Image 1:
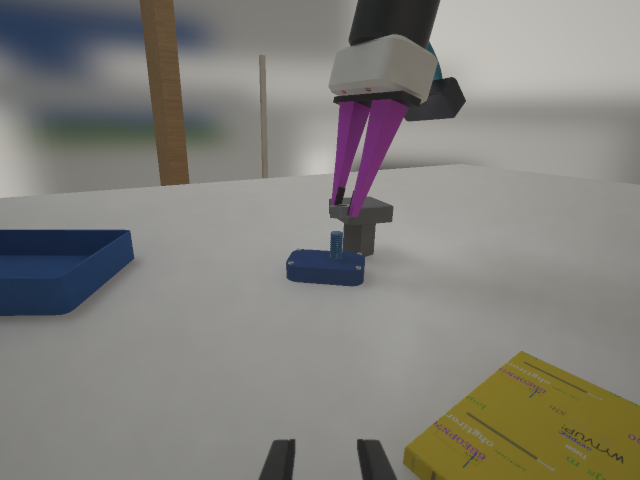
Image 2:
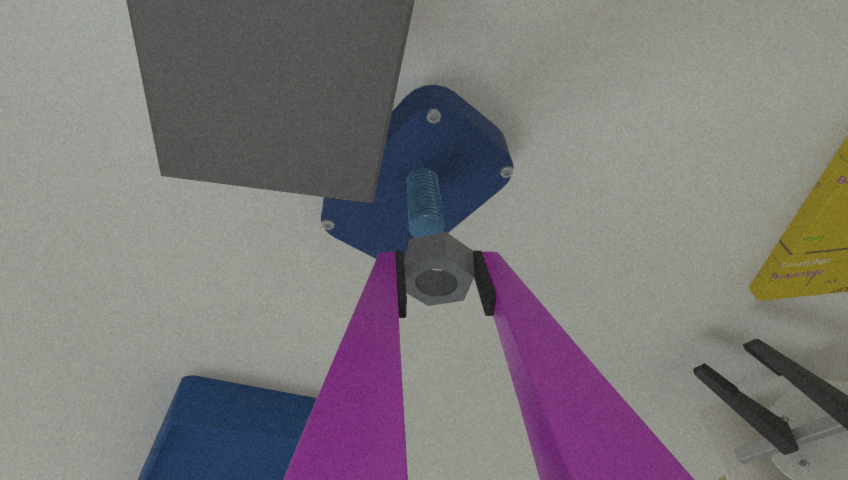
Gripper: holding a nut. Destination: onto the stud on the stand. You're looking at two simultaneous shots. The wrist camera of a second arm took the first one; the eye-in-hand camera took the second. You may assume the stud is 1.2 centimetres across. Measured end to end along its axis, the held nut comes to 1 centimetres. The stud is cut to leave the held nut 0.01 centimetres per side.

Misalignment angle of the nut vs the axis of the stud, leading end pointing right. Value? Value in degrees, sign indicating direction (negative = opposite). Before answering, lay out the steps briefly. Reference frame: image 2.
Leading end at (437, 256)
10 mm back along its center line: (436, 282)
If it were straight, that would be at (440, 282)
The difference has a component of 4.4 px left
At about 3.52 px/mm, that's 4.4 / 3.52 = 1.2 mm
Its tail end leans asin(1.2 / 10) = 7° that way, so its leading end points right
Answer: 7
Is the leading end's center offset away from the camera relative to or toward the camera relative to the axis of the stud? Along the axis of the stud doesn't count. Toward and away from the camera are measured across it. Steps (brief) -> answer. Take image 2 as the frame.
Image 2: leading end at (437, 256), stud at (426, 228)
Image 1: leading end at (341, 216), stud at (336, 232)
Let g be the gap along the axis, d the offset away from image 2's camera, and s the offset to the right in image 2
s ≈ 2.4 mm
In image 2 it looks 8.8 mm out along the axis: 0.7 g + 0.71 d - 0.01 s = 8.8
In image 1 it looks 14.4 mm out along the axis: 0.96 g - 0.19 d - 0.21 s = 14.4
Solving: g = 15.0 mm, d = -2.4 mm
Answer: Toward
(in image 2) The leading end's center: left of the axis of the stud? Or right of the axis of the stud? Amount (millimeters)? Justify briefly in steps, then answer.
Leading end at (437, 256), stud at (426, 228)
Gap along the axis ≈ 15.1 mm
Pushed straight on, it lands at (433, 222)
Its miss has a component of 7.3 px right
Scale that way ≈ 3.09 px/mm
Offset = 7.3 / 3.09 = 2.4 mm
Answer: Right, 2.4 mm
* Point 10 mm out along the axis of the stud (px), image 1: (337, 222)
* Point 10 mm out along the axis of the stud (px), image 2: (429, 250)
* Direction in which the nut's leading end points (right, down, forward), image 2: [0.06, -0.71, 0.70]
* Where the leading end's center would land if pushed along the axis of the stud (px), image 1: (340, 232)
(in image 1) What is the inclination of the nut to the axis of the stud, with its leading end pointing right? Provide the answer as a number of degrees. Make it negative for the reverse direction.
4
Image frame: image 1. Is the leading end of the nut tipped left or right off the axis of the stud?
Right
